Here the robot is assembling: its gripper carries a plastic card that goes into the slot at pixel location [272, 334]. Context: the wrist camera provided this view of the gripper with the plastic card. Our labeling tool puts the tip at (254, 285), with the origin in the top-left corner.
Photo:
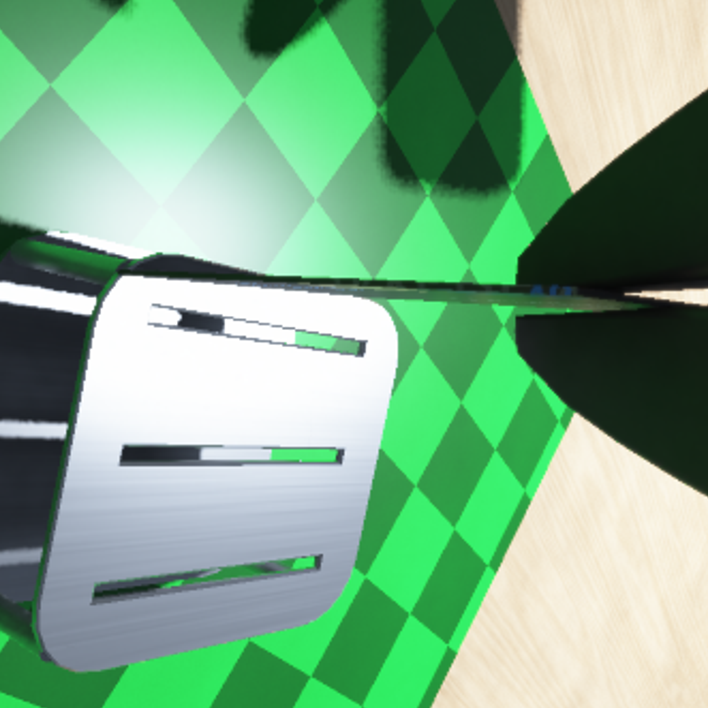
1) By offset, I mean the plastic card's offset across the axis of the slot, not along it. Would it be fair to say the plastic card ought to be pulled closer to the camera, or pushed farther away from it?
pushed

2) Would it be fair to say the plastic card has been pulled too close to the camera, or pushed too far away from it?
pulled

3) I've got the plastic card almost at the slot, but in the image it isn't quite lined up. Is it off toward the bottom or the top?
top

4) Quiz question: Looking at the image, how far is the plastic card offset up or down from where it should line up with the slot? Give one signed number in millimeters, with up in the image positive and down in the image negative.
+8 mm

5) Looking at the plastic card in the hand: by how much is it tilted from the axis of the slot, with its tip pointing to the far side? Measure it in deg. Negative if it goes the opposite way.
5

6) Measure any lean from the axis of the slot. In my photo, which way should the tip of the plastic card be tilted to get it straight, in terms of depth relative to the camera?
Toward the camera

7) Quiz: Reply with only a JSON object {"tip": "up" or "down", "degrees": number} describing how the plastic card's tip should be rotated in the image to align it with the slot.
{"tip": "up", "degrees": 5}

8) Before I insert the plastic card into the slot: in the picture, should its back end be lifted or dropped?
Dropped

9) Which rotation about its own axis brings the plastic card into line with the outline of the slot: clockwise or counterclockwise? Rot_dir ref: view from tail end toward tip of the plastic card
clockwise

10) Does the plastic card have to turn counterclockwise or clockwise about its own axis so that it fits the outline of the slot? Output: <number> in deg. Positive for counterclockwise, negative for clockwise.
-6

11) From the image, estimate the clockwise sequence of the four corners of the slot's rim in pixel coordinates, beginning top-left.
(153, 306), (365, 343), (362, 355), (150, 322)

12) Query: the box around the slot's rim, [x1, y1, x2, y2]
[150, 306, 365, 355]

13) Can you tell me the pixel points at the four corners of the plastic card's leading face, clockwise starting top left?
(125, 270), (356, 292), (356, 297), (125, 275)

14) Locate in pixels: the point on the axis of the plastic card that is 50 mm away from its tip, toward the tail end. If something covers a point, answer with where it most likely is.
(466, 295)

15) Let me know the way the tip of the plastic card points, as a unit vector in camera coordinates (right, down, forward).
[-0.77, -0.09, 0.63]

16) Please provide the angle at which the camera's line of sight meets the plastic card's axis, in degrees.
37°

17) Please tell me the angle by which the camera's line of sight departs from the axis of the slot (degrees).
44°

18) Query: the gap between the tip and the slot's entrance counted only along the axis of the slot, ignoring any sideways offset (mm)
4 mm

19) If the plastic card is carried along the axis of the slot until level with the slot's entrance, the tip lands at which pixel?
(242, 282)

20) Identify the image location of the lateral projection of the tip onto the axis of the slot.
(284, 337)
